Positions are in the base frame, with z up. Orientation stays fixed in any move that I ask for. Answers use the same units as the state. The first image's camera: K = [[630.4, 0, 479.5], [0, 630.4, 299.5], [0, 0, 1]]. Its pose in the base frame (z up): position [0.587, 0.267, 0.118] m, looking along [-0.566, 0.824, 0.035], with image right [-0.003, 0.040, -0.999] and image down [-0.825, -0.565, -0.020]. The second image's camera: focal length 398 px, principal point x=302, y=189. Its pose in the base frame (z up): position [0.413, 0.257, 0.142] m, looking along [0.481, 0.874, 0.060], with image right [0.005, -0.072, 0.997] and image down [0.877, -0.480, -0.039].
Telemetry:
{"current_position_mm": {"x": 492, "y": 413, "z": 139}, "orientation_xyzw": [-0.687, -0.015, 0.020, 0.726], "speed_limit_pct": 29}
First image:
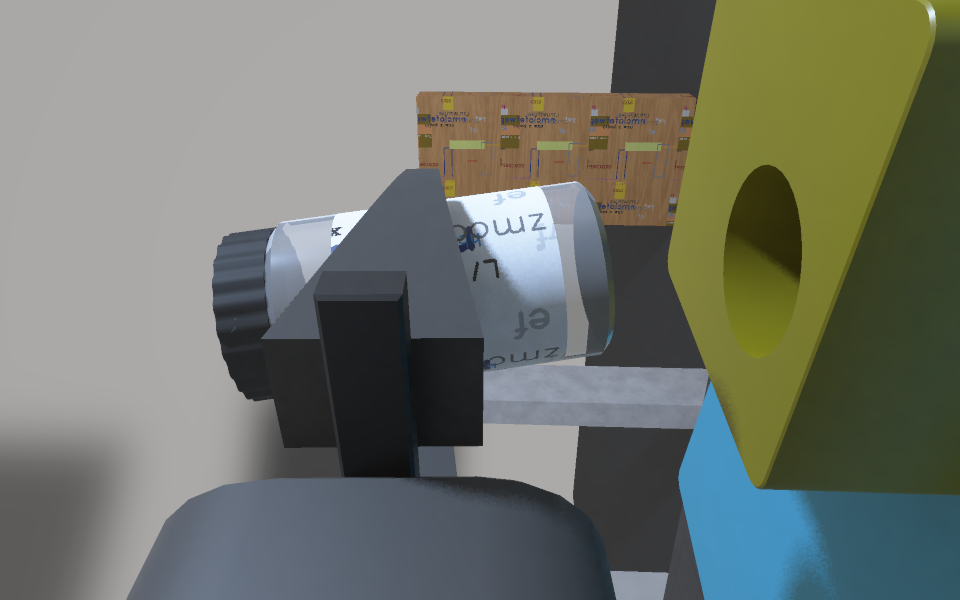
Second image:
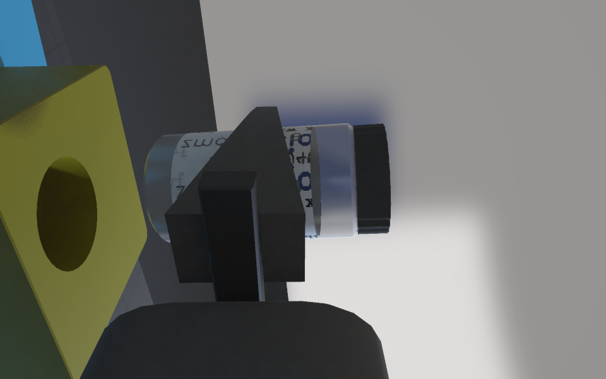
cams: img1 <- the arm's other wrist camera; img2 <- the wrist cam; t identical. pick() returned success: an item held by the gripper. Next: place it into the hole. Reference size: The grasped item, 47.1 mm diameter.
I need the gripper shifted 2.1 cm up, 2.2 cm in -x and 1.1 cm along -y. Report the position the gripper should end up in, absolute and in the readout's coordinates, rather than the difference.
{"x": 470, "y": 402, "z": 160}
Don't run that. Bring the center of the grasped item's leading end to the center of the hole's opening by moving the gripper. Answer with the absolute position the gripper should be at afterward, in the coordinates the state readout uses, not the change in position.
{"x": 499, "y": 406, "z": 99}
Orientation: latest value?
[-0.687, -0.015, 0.020, 0.726]
